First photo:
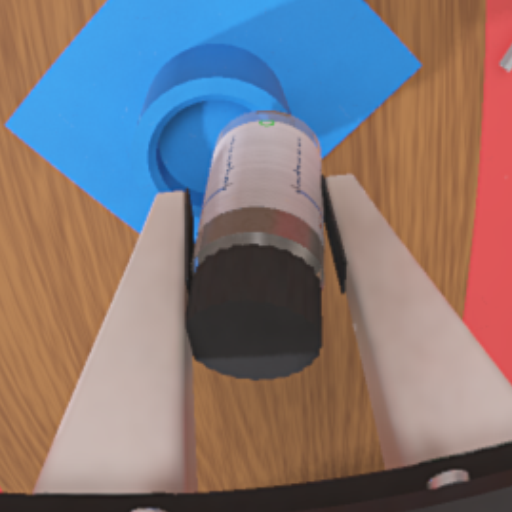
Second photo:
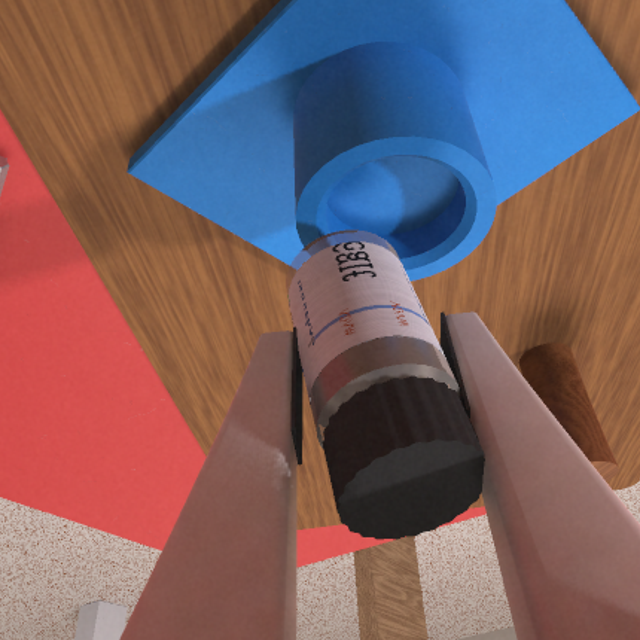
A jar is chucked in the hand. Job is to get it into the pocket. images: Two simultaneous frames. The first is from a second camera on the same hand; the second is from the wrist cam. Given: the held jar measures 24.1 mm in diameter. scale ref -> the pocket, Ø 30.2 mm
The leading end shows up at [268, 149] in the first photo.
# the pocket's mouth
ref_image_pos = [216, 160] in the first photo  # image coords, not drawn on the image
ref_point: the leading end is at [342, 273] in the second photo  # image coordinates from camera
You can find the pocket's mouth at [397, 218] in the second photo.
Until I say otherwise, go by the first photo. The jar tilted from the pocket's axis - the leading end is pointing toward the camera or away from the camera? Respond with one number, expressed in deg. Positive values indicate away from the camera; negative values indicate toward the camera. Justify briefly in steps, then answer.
Leading end at [268, 149]
50 mm back along its center line: [253, 326]
If it were straight, that would be at [295, 279]
The difference has a component of 47.5 px away from the camera
At about 4.77 px/mm, that's 47.5 / 4.77 = 10.0 mm
Its tail end leans asin(10.0 / 50) = 12° that way, so its leading end points toward the camera
So: -12
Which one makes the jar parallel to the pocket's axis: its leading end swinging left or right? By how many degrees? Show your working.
Leading end at [268, 149]
50 mm back along its center line: [253, 326]
If it were straight, that would be at [295, 279]
The difference has a component of 46.5 px left
At about 6.23 px/mm, that's 46.5 / 6.23 = 7.5 mm
Its tail end leans asin(7.5 / 50) = 9° that way, so its leading end points right
So: Left, 9°
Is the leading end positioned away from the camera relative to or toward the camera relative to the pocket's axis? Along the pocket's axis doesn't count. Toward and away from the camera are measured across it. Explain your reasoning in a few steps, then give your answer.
The first photo: leading end at [268, 149], pocket at [216, 160]
The second photo: leading end at [342, 273], pocket at [397, 218]
Let g be the gap along the axis, d the offset away from the first photo's camera, and s the offset to the right in the first photo
s ≈ 12.6 mm
In the first photo it looks -2.2 mm out along the axis: 0.42 g + 0.9 d - 0.09 s = -2.2
In the second photo it looks 9.3 mm out along the axis: 0.71 g - 0.7 d - 0.08 s = 9.3
Solving: g = 9.1 mm, d = -5.5 mm
So: Toward
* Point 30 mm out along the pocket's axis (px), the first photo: [216, 222]
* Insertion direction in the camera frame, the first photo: [-0.09, -0.40, 0.91]
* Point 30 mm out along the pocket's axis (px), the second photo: [417, 334]
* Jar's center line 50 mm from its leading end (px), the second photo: [408, 472]
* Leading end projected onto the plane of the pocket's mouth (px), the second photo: [339, 242]
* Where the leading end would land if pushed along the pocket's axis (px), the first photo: [265, 134]
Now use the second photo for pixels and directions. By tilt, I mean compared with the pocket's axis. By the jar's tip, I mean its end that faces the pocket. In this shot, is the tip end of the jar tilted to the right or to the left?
It's tilted to the left.
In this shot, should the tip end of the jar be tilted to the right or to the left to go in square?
It should be tilted to the right.
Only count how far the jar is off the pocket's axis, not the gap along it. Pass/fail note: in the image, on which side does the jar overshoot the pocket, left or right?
Left
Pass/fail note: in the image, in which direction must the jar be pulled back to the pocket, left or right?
Right
